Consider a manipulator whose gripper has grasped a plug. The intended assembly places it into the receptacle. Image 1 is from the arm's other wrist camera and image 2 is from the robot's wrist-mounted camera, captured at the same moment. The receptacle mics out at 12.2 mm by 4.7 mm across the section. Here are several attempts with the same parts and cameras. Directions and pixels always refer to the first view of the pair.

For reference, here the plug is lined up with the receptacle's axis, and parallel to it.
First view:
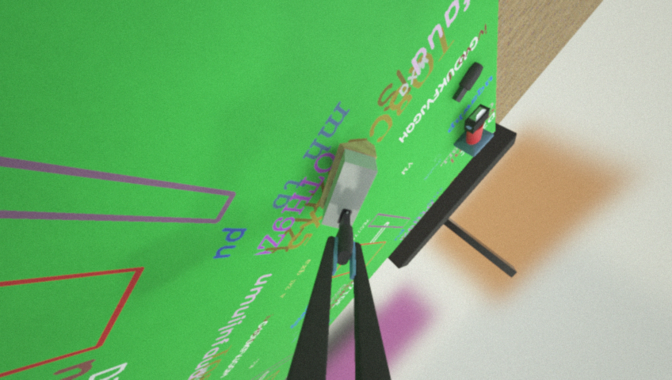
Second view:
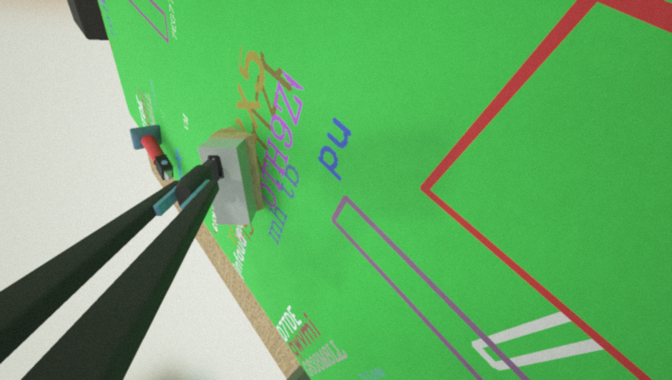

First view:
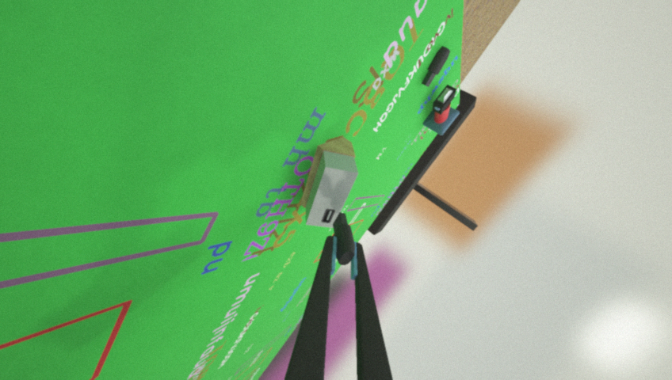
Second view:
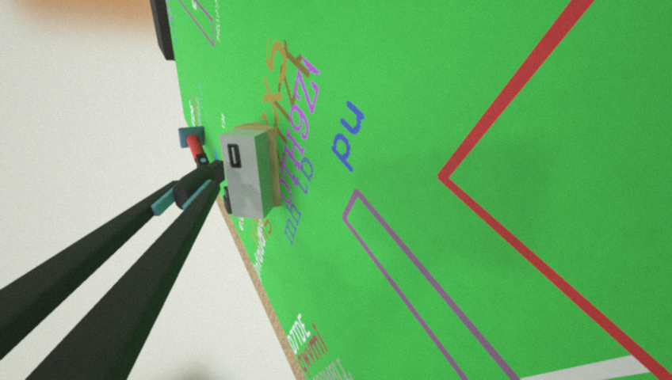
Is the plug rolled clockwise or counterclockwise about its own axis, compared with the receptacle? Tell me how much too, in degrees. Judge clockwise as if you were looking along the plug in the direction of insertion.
7 degrees clockwise
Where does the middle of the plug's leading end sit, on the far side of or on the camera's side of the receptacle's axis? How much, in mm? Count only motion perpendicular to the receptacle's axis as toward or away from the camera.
3.8 mm to the camera's side
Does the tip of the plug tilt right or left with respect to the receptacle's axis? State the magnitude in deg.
1 degree left
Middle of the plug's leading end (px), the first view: x=339, y=218

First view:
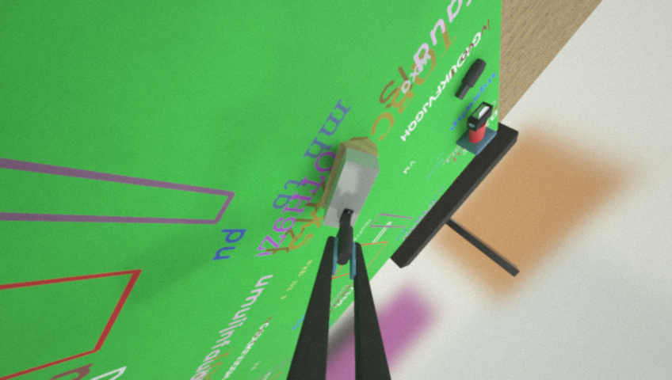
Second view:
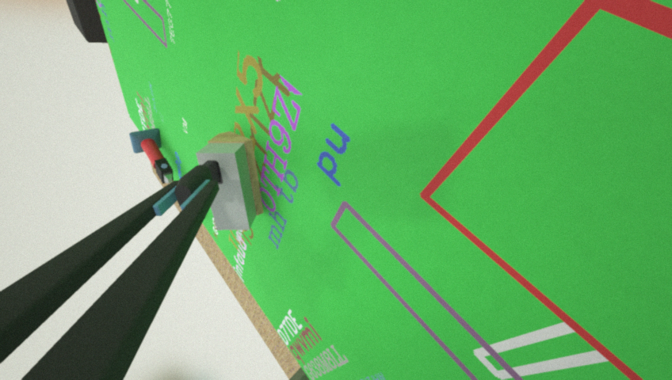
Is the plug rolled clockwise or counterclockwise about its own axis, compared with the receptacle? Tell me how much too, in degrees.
0 degrees
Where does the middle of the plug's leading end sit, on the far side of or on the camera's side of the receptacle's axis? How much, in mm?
1.7 mm to the far side
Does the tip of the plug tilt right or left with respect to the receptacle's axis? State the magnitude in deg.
1 degree right
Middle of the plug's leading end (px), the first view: x=345, y=219

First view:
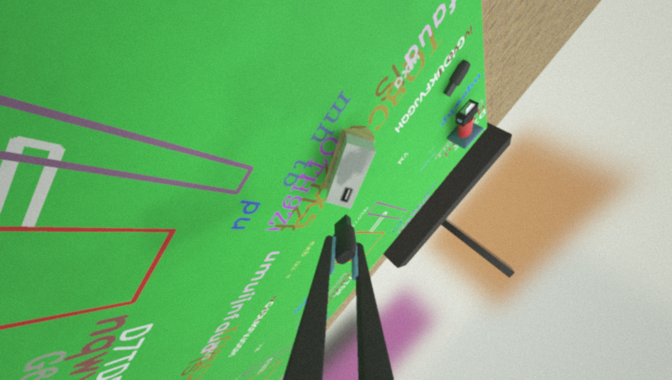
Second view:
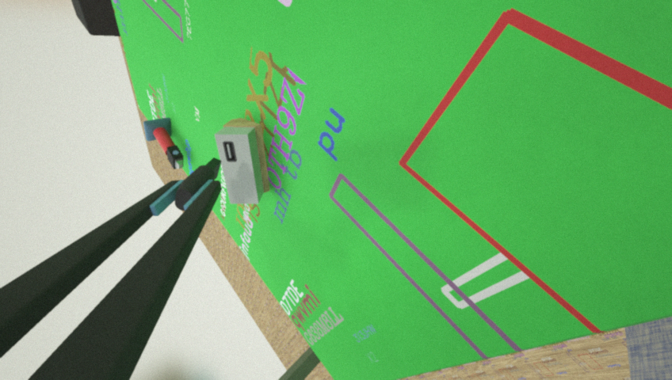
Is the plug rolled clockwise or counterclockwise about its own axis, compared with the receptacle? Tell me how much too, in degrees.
25 degrees clockwise
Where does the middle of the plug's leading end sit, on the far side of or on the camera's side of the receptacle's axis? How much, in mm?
1.1 mm to the far side
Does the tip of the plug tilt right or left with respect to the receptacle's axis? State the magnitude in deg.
4 degrees left
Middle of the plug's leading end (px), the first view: x=342, y=220

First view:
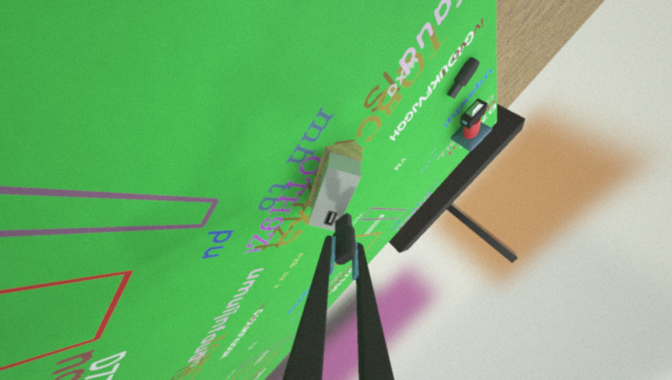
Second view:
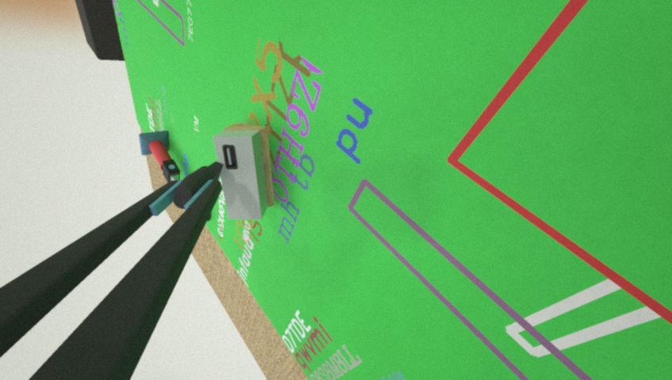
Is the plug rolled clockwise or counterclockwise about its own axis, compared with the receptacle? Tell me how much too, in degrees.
26 degrees clockwise
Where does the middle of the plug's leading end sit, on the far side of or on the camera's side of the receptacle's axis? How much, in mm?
5.3 mm to the camera's side
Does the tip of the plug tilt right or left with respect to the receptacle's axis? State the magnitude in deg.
4 degrees left
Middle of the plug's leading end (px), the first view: x=343, y=218
